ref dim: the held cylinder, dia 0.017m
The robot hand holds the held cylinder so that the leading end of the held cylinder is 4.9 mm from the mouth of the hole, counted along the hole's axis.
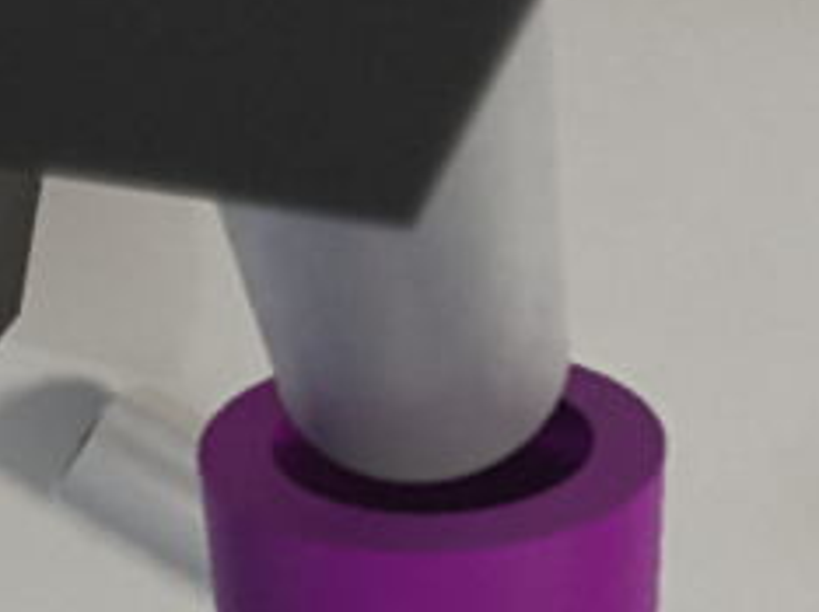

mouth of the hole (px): (433, 437)
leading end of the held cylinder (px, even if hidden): (423, 359)
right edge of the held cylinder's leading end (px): (555, 350)
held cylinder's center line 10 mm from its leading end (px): (403, 255)
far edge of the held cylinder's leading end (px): (412, 251)
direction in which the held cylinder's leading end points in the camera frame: [0.05, 0.36, 0.93]
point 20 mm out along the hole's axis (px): (420, 96)
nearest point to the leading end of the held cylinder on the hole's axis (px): (430, 360)
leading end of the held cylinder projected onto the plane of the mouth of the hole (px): (426, 437)
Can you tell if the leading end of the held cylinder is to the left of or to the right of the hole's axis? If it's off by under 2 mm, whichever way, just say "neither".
neither
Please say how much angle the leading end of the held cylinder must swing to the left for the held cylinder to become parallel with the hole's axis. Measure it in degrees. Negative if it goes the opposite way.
5
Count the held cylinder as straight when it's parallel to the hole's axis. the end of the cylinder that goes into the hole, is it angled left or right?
right
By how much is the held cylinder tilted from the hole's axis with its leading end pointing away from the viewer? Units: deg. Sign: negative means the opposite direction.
33
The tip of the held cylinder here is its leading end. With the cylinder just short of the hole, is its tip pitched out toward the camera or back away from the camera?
Back away from the camera
